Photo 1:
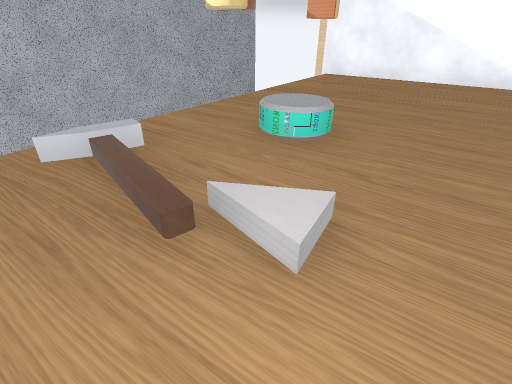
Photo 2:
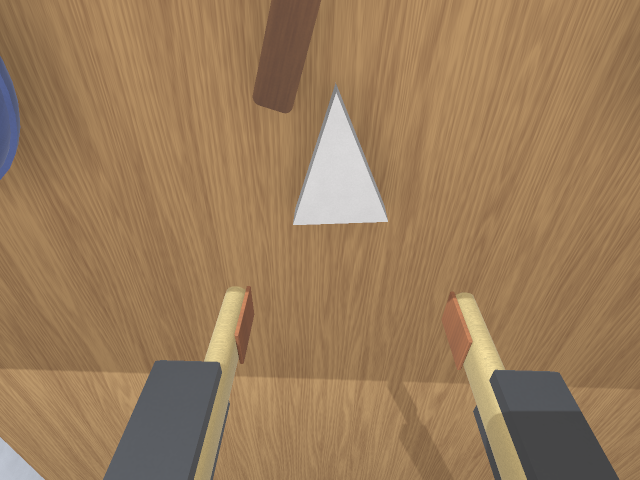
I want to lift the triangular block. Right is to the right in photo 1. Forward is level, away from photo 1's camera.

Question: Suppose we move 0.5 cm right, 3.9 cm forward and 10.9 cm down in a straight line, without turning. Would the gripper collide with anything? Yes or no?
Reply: Yes
